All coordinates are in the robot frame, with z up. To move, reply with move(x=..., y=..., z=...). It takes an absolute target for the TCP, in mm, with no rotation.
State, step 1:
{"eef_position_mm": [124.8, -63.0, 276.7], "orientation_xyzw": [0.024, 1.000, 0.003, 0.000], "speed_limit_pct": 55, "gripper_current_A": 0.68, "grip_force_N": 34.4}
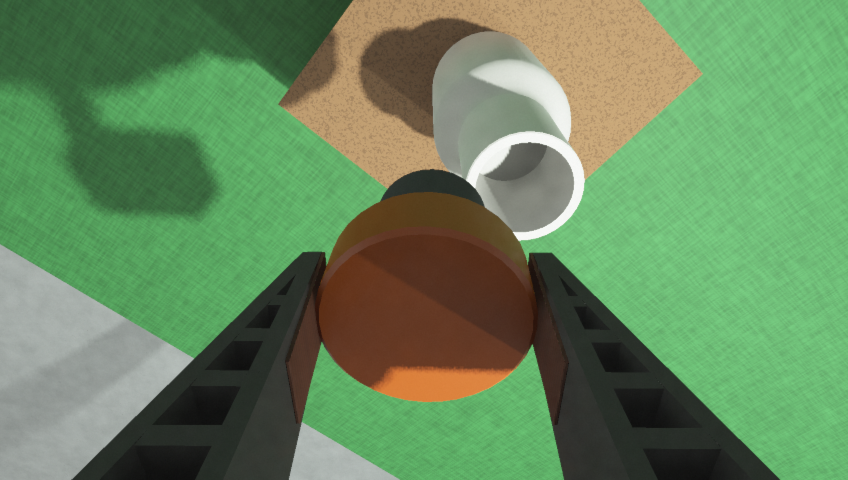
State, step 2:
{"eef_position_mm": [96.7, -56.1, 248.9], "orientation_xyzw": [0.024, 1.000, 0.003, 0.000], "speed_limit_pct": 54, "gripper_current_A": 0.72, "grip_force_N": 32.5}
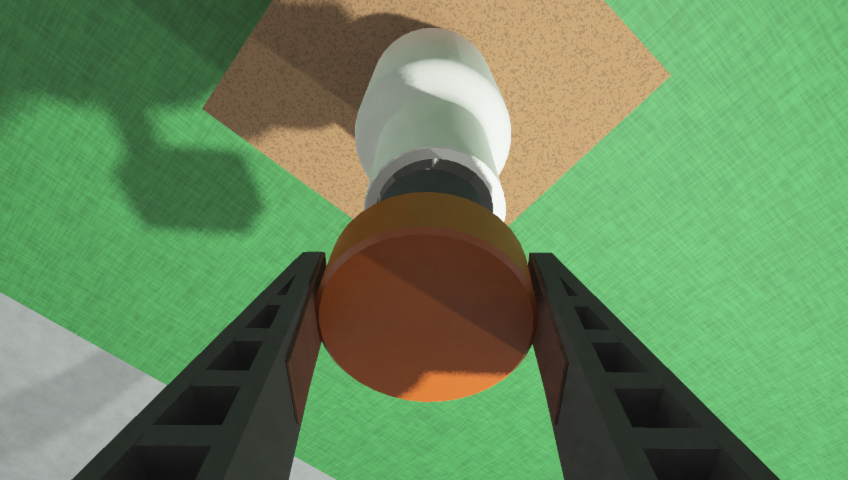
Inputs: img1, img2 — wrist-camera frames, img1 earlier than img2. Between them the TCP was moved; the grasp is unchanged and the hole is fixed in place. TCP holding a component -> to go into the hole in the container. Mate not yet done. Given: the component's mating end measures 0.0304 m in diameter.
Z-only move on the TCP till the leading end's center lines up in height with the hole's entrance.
move(x=96.7, y=-56.1, z=247.3)

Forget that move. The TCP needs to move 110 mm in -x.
move(x=-13.3, y=-56.1, z=248.9)
